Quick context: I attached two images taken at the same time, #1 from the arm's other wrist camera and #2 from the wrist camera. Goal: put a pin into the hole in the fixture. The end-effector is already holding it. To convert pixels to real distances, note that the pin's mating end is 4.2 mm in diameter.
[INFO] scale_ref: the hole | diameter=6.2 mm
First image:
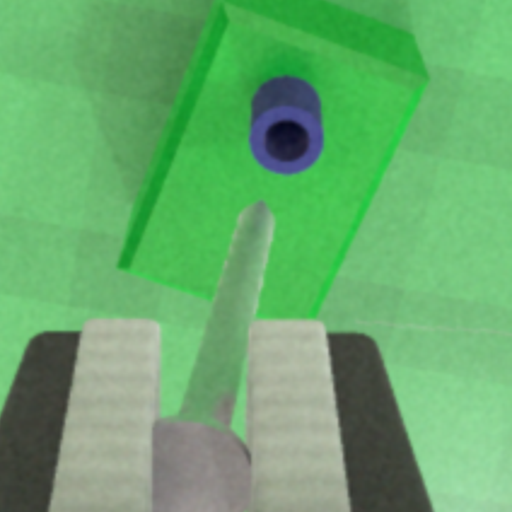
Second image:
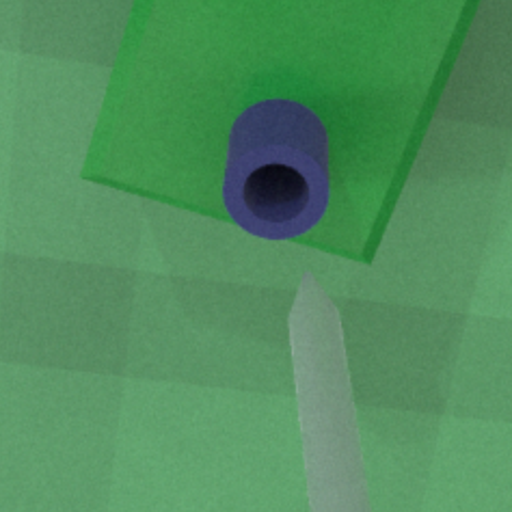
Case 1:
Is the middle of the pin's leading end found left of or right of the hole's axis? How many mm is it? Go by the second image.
right, 3.0 mm
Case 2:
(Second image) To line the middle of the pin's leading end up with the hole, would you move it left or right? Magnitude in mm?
left, 3.0 mm
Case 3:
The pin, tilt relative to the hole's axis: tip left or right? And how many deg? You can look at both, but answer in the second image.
left, 5 degrees
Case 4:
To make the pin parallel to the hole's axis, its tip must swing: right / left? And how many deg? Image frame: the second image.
right, 5 degrees
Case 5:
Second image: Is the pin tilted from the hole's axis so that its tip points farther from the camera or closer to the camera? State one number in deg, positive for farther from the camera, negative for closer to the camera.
-6
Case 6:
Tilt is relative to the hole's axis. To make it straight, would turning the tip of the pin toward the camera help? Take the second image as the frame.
No
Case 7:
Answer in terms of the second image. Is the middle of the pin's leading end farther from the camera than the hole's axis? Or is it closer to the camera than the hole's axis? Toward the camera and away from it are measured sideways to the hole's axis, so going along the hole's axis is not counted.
closer
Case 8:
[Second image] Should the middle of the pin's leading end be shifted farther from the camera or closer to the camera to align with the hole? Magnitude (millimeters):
farther, 0.6 mm
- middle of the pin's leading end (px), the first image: [261, 201]
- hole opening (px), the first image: [286, 140]
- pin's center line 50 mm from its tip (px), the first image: [196, 450]
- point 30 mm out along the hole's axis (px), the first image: [288, 260]
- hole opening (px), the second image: [276, 193]
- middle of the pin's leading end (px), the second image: [307, 273]
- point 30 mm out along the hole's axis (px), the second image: [267, 369]
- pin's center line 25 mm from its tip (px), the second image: [336, 483]
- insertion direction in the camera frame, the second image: [-0.09, -0.46, 0.88]
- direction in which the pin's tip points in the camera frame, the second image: [-0.17, -0.56, 0.81]
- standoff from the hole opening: 16.3 mm
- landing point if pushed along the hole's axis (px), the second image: [308, 188]
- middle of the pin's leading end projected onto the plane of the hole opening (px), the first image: [263, 143]
